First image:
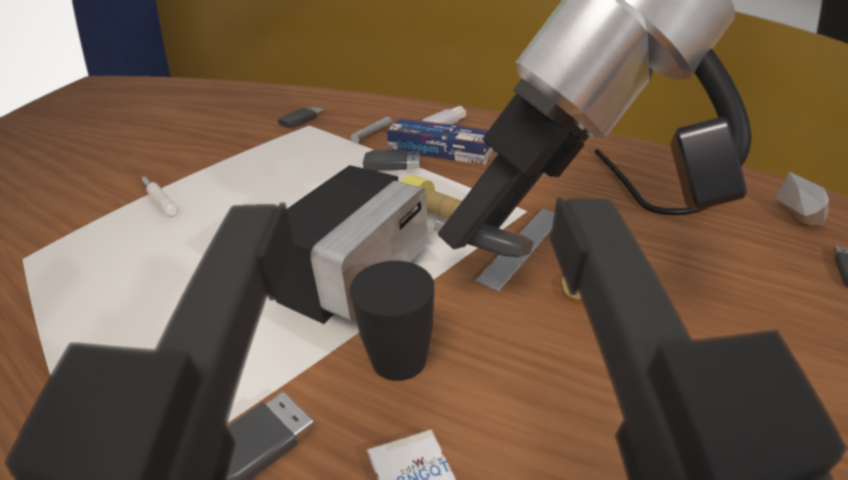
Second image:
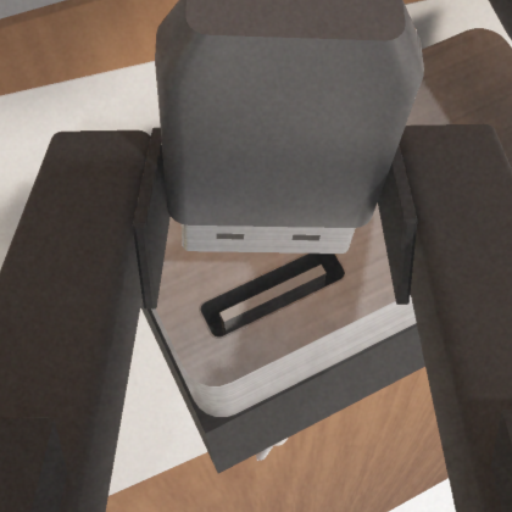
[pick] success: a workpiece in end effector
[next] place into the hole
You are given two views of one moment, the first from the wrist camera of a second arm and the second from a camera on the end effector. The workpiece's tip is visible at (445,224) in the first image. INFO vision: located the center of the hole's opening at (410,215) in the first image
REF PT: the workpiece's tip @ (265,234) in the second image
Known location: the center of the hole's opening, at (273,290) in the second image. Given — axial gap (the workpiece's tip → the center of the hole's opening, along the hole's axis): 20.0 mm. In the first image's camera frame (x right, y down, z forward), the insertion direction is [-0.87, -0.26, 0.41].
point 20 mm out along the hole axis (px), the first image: (444,224)
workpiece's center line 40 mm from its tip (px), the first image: (516,246)
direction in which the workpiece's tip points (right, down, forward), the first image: [-0.84, -0.27, 0.47]
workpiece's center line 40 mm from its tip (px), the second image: (291,45)
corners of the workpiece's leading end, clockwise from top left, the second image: (183,215), (346,218), (348,254), (182,252)
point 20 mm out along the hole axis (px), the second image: (272,234)
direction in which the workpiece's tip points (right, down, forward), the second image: [-0.07, 0.48, 0.88]
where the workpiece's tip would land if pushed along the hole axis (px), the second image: (267,291)
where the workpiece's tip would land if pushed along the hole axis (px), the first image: (411,215)

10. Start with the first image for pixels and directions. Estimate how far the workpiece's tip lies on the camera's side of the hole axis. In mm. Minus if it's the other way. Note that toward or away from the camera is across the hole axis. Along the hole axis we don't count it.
-0.9

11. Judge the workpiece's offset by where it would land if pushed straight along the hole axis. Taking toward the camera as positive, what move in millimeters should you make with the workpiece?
0.9 mm

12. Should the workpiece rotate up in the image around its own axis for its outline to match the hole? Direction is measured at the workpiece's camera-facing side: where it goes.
no

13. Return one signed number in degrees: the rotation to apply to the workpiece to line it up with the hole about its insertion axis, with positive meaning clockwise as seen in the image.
-26.1

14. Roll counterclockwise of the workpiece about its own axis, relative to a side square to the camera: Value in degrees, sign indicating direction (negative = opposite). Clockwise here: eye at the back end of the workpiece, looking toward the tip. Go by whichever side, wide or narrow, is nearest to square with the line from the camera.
10.9

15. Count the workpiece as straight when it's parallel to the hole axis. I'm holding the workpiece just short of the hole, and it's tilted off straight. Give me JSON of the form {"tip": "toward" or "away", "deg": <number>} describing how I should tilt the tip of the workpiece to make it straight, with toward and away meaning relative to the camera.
{"tip": "toward", "deg": 3.9}

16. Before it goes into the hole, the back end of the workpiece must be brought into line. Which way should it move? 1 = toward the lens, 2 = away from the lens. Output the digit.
2

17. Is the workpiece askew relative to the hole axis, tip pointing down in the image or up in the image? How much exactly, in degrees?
up, 1.2°

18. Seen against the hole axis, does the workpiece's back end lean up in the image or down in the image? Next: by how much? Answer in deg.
down, 1.2°

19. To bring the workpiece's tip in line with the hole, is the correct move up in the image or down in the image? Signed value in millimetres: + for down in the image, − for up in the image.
0.2

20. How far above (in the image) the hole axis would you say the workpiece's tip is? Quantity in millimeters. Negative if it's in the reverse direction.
0.2
